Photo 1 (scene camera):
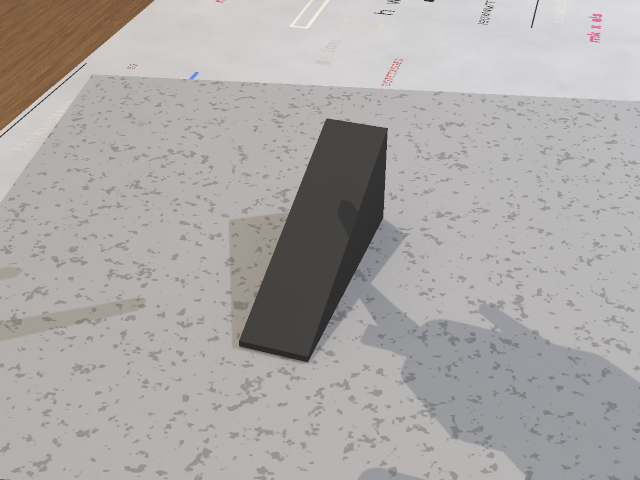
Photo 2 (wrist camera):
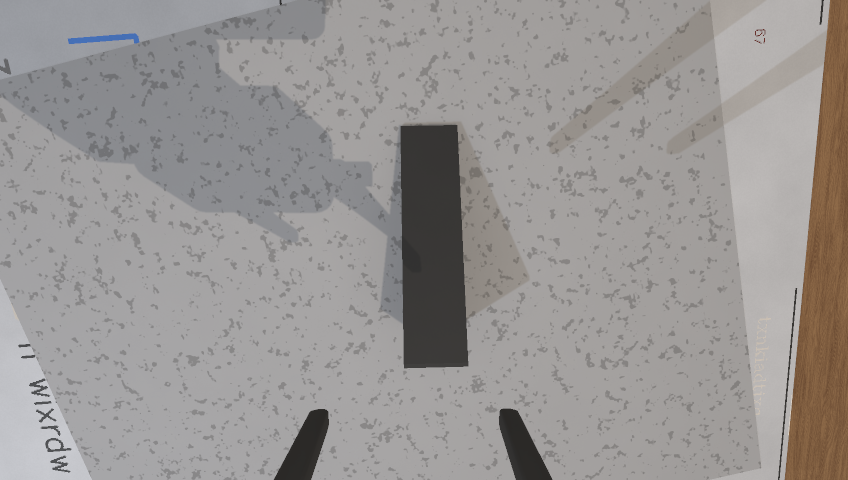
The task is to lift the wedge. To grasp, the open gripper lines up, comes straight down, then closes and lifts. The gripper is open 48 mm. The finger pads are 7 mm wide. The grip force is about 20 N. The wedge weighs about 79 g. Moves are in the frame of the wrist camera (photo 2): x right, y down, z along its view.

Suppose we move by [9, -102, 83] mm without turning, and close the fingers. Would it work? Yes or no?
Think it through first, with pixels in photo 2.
Open fingertips: [386, 131] and [486, 132]
Their height above the table: 21 mm
Way in: clear.
Between the pads: nothing. They close 14 mm short of it.
Answer: No

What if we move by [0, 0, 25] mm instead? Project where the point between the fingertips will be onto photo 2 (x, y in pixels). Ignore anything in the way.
[415, 387]

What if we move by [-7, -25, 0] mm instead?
[389, 330]
